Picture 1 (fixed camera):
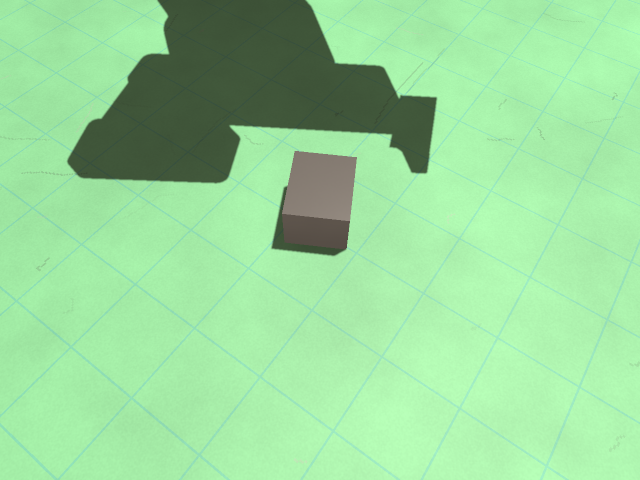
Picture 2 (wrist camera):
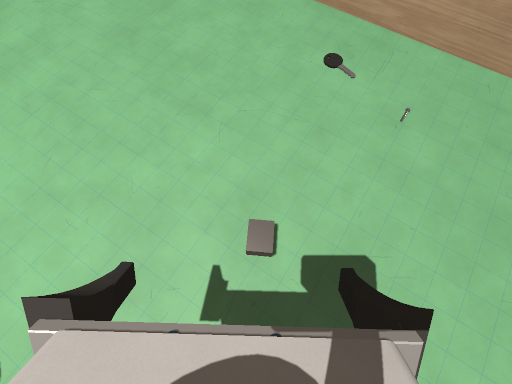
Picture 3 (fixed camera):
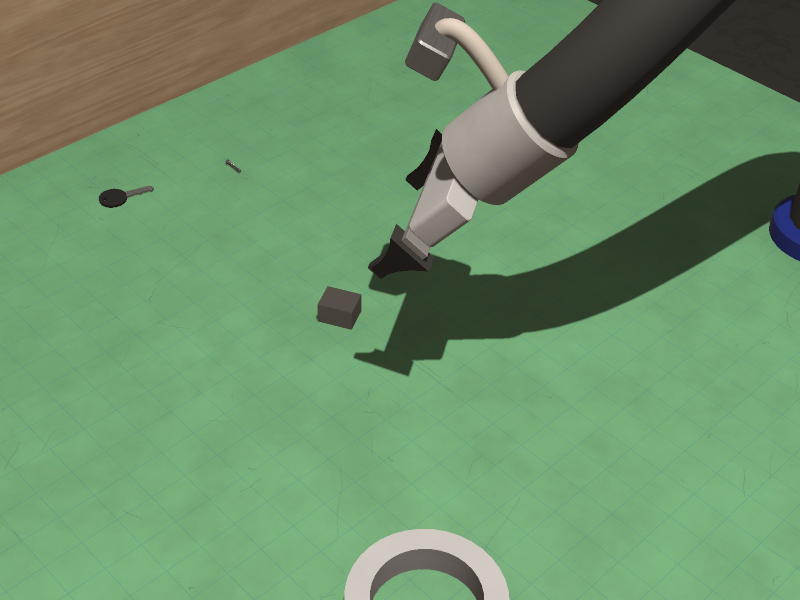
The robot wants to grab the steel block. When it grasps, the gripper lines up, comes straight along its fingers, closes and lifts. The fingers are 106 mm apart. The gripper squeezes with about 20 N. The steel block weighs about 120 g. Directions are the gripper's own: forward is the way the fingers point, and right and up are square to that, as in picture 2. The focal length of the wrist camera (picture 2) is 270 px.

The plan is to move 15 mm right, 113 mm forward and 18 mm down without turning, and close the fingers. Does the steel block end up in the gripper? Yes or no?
No
